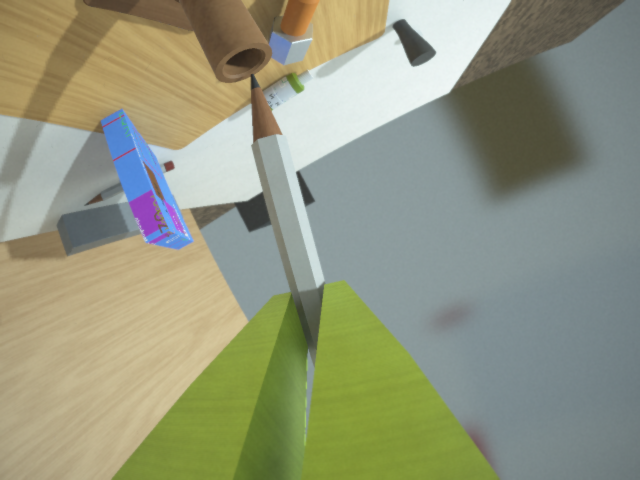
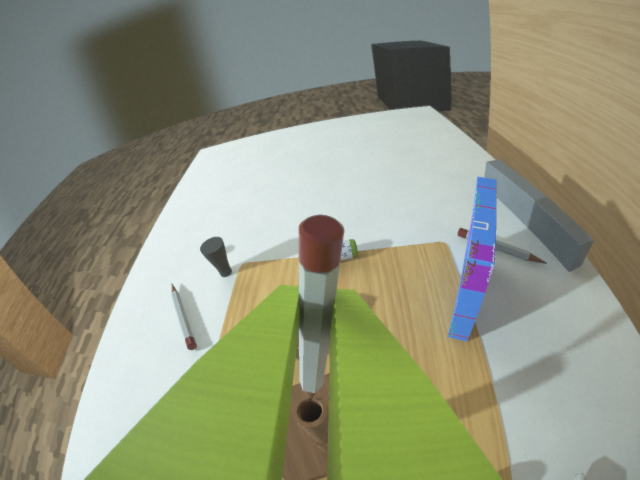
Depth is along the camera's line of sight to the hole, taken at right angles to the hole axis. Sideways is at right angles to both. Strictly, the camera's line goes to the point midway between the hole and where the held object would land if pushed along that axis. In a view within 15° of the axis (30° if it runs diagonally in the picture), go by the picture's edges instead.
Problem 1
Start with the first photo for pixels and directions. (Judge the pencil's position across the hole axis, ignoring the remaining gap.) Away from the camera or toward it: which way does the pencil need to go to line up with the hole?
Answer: toward

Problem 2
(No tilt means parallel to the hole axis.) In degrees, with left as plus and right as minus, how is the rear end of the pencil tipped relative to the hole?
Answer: +13°

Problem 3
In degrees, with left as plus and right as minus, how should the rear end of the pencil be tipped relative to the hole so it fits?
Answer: -13°

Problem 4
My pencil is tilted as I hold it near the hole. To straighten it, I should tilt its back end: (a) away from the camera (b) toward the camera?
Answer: b

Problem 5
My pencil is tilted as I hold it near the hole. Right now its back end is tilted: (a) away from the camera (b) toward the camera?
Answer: a
